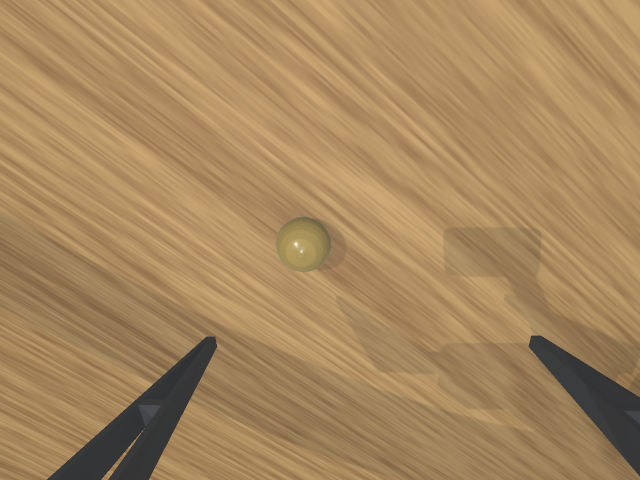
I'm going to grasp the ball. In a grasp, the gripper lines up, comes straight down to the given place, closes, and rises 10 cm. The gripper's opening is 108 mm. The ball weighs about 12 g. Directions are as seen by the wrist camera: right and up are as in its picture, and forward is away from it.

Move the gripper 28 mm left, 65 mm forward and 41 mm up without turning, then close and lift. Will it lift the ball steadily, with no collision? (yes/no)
no

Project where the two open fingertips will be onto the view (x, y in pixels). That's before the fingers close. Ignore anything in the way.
(208, 232) and (394, 227)

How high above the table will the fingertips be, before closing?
23 mm

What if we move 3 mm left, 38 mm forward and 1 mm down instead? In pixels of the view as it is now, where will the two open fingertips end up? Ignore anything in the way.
(239, 315) and (463, 314)

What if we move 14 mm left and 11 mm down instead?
(176, 372) and (487, 374)

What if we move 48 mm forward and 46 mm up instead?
(249, 221) and (459, 215)

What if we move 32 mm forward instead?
(240, 317) and (477, 315)

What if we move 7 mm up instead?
(216, 322) and (529, 320)

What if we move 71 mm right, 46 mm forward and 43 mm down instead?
(383, 392) and (602, 395)

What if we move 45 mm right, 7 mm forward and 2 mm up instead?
(339, 329) and (639, 328)

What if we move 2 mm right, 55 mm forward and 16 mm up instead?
(256, 276) and (455, 273)
